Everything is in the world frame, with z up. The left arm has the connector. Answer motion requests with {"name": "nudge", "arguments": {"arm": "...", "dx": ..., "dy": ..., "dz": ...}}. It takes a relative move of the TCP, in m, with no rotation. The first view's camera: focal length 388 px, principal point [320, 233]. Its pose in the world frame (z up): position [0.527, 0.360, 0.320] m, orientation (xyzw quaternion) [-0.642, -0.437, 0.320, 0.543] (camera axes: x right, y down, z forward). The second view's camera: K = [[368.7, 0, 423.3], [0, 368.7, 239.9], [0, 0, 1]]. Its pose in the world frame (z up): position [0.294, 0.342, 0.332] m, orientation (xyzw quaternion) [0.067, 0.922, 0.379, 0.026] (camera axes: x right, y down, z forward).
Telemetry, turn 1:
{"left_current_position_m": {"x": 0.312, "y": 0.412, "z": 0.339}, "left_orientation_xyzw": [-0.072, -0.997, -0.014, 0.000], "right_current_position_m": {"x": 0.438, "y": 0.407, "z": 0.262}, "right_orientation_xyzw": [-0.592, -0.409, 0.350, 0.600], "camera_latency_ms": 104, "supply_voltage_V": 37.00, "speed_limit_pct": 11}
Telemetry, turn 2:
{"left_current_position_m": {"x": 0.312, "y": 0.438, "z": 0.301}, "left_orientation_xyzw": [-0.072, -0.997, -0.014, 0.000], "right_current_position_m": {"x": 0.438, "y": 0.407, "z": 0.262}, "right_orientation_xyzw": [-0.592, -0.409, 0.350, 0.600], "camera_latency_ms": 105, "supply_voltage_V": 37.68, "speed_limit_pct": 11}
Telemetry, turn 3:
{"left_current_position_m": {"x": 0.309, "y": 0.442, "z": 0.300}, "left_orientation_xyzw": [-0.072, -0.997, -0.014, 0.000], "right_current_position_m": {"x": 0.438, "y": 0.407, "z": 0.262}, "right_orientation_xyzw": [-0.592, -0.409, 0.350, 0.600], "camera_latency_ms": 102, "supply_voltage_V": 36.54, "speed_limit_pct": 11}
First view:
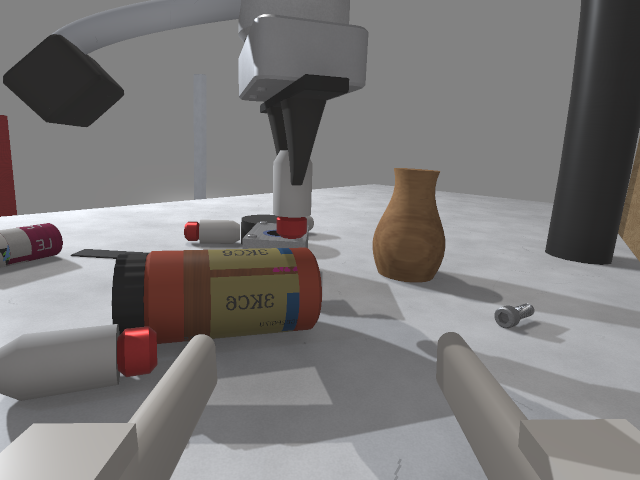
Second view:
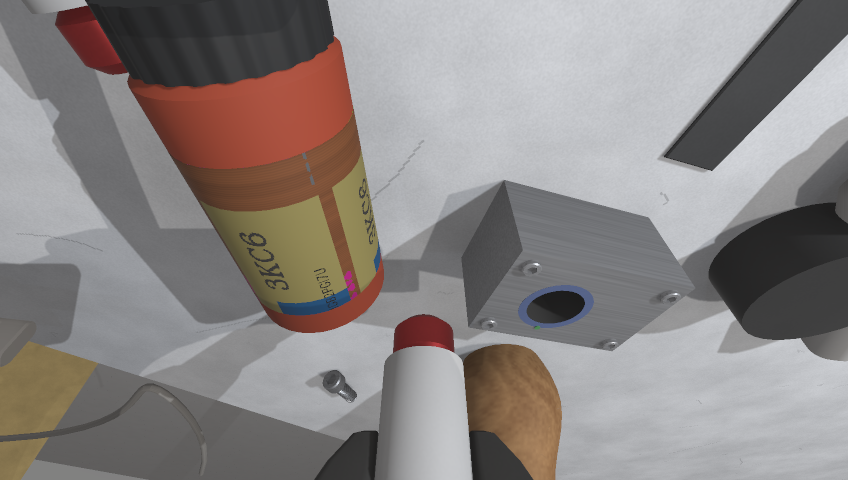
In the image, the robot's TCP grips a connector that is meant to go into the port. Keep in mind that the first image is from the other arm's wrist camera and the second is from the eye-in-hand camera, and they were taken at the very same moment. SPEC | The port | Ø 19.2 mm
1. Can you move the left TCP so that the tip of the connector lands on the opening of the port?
{"name": "nudge", "arguments": {"arm": "left", "dx": -0.044, "dy": 0.008, "dz": -0.008}}
